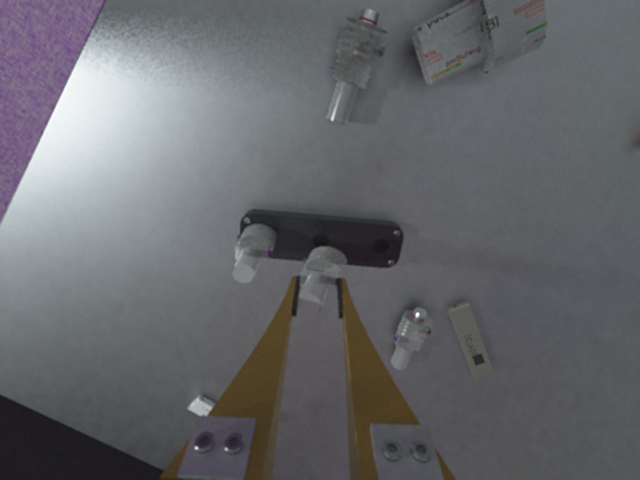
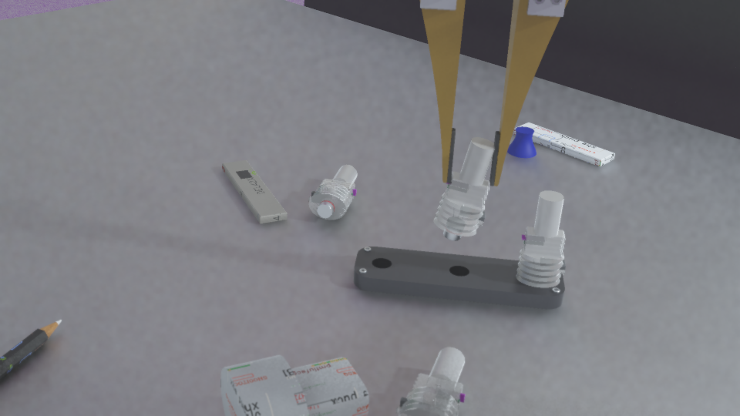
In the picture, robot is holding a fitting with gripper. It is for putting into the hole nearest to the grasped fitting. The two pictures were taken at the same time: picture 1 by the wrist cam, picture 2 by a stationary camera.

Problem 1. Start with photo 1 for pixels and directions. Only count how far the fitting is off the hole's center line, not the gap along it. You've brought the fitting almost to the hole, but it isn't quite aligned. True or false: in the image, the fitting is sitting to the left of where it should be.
False
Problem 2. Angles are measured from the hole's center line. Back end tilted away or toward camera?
toward
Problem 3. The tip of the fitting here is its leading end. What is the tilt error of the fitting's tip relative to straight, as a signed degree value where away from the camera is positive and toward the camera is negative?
+3°
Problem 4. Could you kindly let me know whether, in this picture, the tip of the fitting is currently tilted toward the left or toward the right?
The tip is tilted toward the right.
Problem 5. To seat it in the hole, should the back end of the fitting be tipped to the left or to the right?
right
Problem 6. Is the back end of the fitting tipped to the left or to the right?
left
